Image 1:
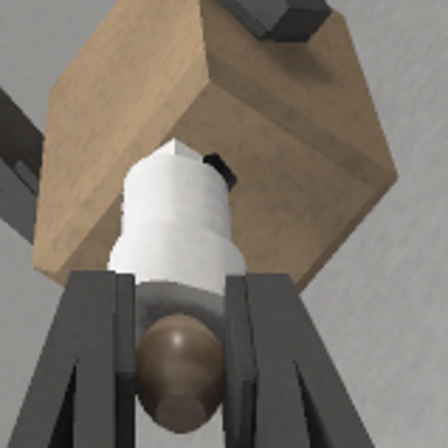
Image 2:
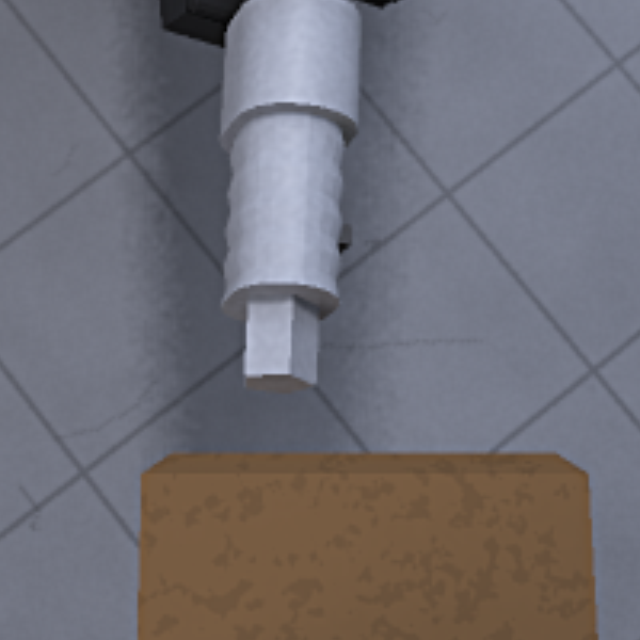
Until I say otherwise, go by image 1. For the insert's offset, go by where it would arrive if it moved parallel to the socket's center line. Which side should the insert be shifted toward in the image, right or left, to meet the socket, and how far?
Right, 3.1 mm

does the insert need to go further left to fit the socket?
no

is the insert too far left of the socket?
yes

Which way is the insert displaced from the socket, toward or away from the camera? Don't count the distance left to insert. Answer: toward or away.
toward

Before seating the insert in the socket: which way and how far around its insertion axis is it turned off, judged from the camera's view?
counterclockwise 19.2°

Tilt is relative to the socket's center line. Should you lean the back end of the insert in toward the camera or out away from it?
toward
